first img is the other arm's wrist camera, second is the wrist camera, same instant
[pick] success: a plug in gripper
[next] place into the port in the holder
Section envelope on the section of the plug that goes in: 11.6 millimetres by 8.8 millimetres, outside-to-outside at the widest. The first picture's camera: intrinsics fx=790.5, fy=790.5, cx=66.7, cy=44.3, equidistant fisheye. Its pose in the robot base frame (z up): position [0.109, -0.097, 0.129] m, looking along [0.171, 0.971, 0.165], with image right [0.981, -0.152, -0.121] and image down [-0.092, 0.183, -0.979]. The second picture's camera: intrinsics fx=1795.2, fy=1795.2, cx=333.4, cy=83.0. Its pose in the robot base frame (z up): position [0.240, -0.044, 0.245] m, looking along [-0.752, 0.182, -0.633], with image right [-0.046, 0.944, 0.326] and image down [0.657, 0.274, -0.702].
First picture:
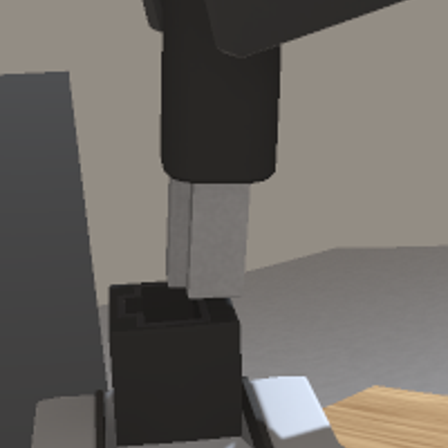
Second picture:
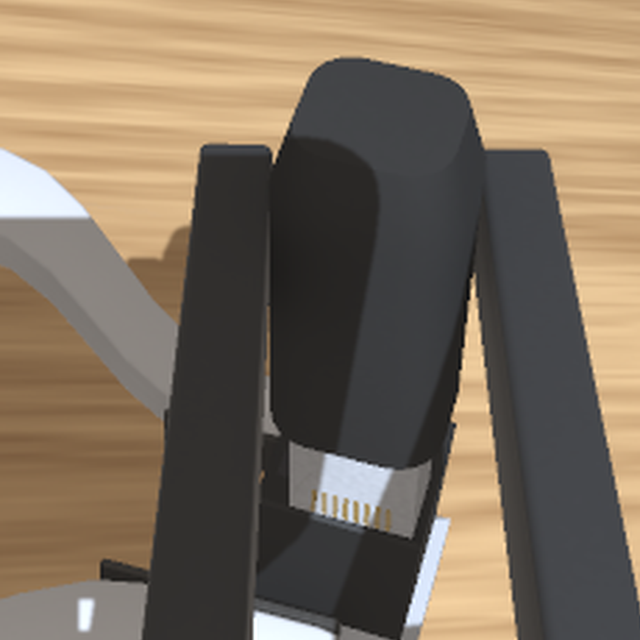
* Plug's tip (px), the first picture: (209, 279)
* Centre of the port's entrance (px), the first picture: (169, 302)
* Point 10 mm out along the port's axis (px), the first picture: (165, 227)
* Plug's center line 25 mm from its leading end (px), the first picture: (218, 85)
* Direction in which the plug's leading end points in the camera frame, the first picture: [0.00, 0.99, 0.13]
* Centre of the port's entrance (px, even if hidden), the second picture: (358, 458)
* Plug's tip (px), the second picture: (359, 493)
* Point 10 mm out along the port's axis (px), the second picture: (369, 392)
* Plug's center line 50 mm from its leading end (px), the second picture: (381, 119)
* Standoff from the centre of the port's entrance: 2.1 mm
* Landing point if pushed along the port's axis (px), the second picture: (357, 506)
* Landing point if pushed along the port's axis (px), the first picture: (210, 294)

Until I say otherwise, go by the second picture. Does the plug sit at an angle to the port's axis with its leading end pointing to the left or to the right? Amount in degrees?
Right, 4°

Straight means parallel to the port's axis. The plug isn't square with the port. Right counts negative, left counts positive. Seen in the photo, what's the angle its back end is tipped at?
4°

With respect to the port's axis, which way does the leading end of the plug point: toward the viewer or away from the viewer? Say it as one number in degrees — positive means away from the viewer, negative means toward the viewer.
4

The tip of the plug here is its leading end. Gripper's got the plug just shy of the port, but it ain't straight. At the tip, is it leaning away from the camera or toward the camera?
Away

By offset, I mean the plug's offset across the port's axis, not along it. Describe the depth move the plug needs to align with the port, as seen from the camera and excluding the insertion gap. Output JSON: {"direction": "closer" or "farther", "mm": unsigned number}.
{"direction": "farther", "mm": 5.4}

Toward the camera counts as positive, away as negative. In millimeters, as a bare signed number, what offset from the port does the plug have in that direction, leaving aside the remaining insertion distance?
5.4

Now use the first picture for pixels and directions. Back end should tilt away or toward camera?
away

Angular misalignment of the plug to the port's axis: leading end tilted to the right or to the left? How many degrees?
Left, 5°
